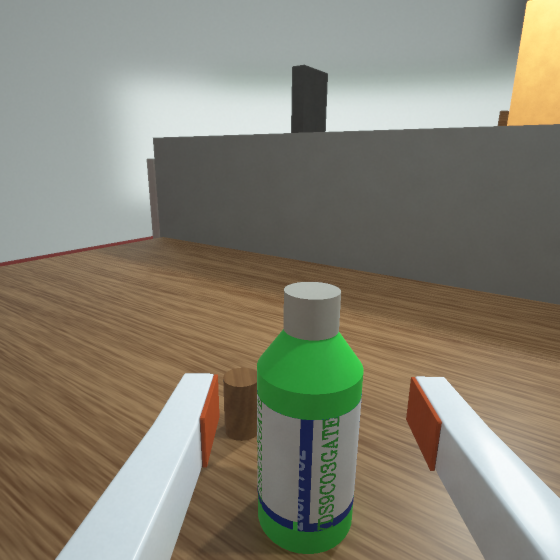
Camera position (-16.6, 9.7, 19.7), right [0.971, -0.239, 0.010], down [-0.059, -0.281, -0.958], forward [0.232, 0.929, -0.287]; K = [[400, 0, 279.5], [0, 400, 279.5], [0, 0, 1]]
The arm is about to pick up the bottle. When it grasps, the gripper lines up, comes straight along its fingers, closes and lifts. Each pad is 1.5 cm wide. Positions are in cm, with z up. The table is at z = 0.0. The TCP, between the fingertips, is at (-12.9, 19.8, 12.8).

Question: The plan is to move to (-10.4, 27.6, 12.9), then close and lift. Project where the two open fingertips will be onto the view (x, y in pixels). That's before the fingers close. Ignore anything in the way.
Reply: (254, 302) and (370, 303)

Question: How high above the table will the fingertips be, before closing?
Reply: 12.9 cm

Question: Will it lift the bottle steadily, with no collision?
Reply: Yes.
